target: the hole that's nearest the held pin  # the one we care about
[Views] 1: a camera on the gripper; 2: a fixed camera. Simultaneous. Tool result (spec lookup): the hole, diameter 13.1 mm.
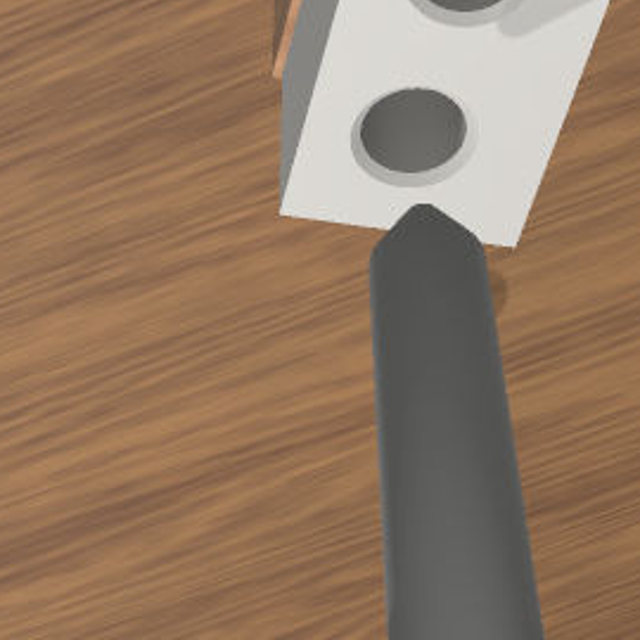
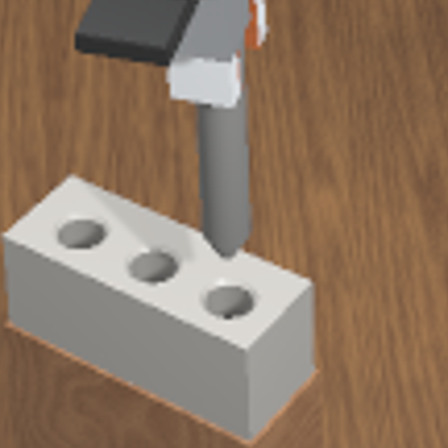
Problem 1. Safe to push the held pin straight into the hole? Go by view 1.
Yes. It's lined up and straight, so slide it straight in.
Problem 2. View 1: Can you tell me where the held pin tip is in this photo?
(422, 217)
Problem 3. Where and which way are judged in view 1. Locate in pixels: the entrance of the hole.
(414, 137)
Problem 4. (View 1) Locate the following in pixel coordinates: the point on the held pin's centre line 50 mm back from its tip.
(463, 619)
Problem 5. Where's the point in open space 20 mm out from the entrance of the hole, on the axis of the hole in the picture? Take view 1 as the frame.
(426, 250)
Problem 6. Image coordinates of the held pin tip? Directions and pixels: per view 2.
(227, 254)
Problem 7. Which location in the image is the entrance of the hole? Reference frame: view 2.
(228, 298)
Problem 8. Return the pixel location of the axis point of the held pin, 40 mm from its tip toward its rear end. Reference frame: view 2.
(222, 128)
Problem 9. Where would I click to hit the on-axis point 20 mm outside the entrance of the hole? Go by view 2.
(226, 237)
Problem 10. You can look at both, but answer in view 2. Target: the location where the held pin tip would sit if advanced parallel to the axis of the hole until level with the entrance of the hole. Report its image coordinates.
(228, 298)
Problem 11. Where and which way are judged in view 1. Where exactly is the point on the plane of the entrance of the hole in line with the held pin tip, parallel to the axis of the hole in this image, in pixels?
(414, 138)
